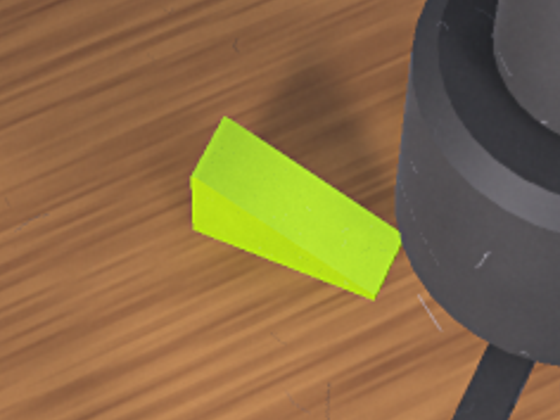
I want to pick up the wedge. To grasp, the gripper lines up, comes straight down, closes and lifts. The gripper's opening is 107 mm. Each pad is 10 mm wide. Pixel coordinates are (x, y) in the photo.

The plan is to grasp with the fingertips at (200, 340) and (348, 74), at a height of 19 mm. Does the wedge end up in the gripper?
Yes.
